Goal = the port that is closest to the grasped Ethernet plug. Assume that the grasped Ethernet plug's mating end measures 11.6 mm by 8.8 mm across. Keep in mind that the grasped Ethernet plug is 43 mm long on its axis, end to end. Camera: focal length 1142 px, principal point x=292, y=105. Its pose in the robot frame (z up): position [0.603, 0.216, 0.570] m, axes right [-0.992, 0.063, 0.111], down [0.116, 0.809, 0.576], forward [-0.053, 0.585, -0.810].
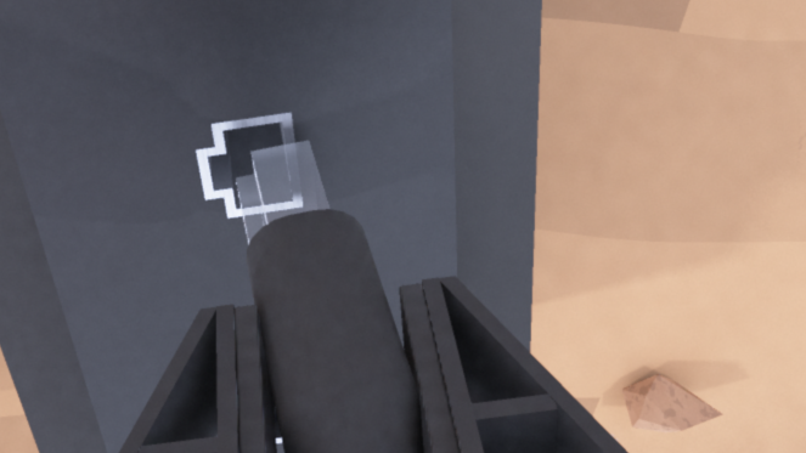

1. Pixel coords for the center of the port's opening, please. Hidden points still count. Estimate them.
x=258, y=166
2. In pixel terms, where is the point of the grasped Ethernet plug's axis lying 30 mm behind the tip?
x=338, y=383
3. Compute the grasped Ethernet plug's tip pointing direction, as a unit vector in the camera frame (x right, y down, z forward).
[-0.17, -0.57, 0.81]
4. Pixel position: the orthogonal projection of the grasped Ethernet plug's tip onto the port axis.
x=260, y=177
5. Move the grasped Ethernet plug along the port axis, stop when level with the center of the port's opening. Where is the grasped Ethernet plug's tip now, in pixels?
x=283, y=173
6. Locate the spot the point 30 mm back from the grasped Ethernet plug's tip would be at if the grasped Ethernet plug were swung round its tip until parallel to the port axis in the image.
x=319, y=386
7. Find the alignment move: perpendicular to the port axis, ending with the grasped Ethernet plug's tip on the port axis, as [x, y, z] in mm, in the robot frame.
[2.8, -1.4, 0.0]
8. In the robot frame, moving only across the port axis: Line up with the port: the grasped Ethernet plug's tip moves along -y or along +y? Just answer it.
-y
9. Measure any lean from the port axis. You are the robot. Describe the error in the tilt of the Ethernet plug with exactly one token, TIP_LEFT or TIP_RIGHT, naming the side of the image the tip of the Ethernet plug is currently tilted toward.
TIP_LEFT
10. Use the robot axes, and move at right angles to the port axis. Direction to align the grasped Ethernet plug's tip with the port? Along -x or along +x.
+x
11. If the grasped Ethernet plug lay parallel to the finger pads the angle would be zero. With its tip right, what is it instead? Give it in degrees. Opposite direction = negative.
-6
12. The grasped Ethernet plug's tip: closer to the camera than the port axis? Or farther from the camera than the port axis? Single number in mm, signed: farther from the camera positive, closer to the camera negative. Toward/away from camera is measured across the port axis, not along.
1.6
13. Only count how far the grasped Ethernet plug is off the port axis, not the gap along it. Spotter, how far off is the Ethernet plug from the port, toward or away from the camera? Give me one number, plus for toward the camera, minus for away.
-1.6 mm
